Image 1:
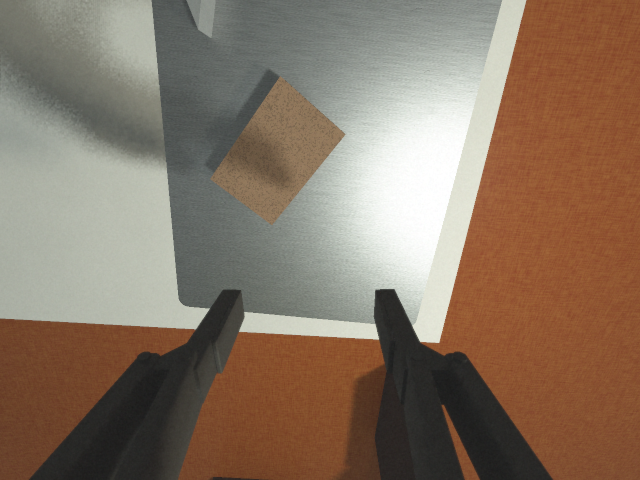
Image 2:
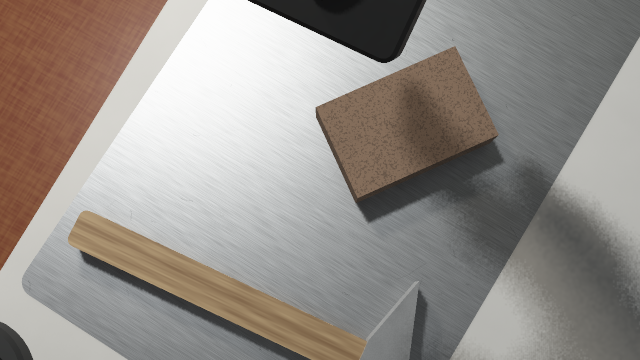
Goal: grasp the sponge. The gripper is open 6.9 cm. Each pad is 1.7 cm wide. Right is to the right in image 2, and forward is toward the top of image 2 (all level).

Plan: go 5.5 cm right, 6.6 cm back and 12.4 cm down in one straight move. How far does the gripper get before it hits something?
All the way
